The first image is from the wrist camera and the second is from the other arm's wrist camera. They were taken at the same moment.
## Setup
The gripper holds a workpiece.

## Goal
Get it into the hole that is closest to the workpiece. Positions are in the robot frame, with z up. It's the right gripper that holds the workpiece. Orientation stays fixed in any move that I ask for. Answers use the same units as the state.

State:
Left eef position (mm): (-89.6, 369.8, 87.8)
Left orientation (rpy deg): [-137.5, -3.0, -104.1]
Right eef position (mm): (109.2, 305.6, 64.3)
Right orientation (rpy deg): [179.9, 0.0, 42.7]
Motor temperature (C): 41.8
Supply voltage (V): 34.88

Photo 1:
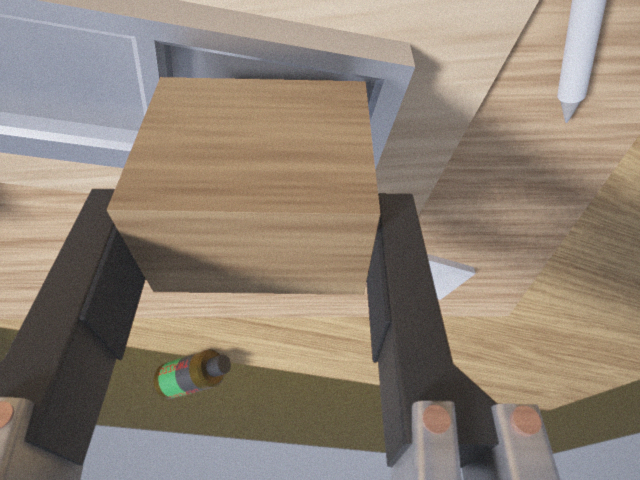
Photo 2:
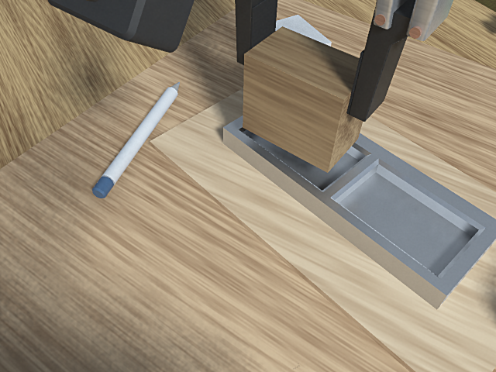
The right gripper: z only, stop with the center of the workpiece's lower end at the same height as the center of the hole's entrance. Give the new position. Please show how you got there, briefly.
Now at (109.2, 305.6, 64.3)
Move by (0.0, 0.0, -9.2)
x: 109.2 + 0.0 = 109.2
y: 305.6 + 0.0 = 305.6
z: 64.3 - 9.2 = 55.1
So: (109.2, 305.6, 55.1)

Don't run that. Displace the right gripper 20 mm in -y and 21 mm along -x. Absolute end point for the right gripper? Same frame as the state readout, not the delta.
(88.2, 285.6, 64.3)
